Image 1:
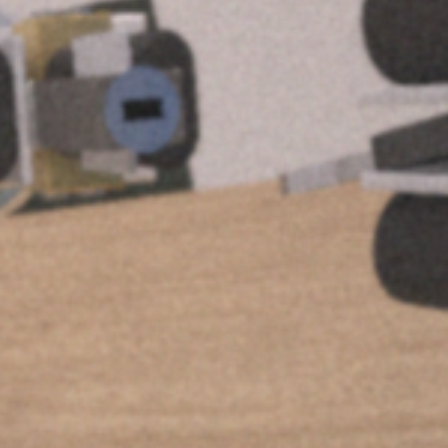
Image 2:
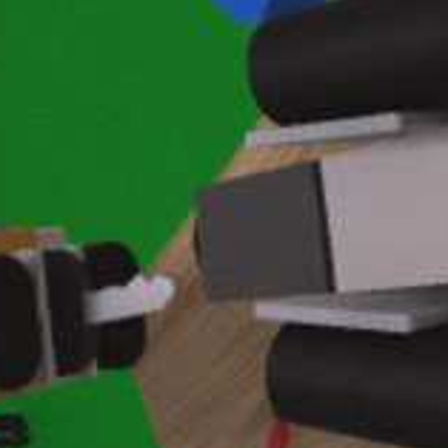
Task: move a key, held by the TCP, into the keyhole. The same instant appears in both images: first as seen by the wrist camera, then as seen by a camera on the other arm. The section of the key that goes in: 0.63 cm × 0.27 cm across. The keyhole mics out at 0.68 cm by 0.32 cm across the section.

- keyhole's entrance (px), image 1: (142, 109)
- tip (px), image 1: (285, 185)
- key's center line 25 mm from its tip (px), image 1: (435, 146)
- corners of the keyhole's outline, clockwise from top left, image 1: (121, 99), (162, 96), (163, 118), (122, 122)
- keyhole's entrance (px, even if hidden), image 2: (229, 241)
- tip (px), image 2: (178, 284)
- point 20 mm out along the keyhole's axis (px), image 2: (142, 254)
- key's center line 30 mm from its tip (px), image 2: (55, 313)
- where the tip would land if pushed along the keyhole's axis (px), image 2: (291, 273)
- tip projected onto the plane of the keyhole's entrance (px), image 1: (178, 177)
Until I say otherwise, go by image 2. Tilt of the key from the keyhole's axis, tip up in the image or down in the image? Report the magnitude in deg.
up, 6°
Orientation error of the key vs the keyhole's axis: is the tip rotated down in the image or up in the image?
up
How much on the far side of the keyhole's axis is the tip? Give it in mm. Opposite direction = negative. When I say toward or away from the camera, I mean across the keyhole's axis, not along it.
10
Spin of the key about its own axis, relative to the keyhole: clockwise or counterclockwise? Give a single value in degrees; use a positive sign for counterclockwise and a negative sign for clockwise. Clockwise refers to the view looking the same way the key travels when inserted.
-1
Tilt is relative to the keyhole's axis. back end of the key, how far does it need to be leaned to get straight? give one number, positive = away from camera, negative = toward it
+11°
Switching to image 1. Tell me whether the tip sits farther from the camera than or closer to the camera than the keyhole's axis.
farther
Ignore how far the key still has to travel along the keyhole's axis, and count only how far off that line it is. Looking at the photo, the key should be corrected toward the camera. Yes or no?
Yes
